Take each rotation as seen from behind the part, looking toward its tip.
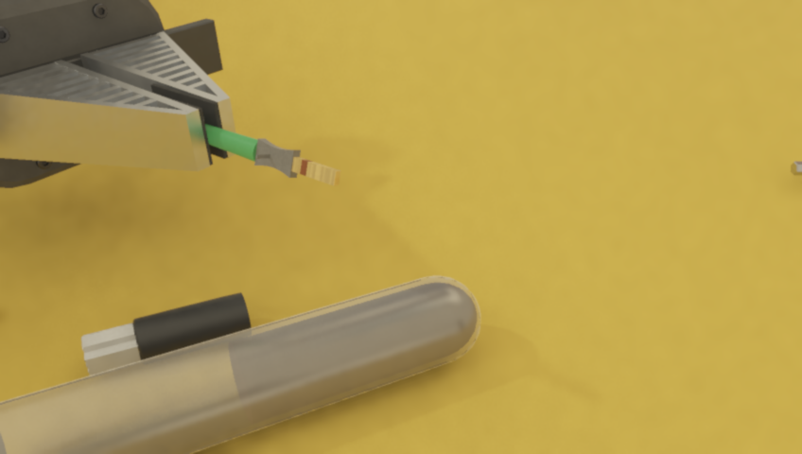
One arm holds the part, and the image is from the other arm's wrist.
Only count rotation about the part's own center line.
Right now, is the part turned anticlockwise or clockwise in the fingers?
anticlockwise
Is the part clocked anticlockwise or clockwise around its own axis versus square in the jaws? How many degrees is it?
anticlockwise, 20.7 deg
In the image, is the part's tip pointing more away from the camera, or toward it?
toward
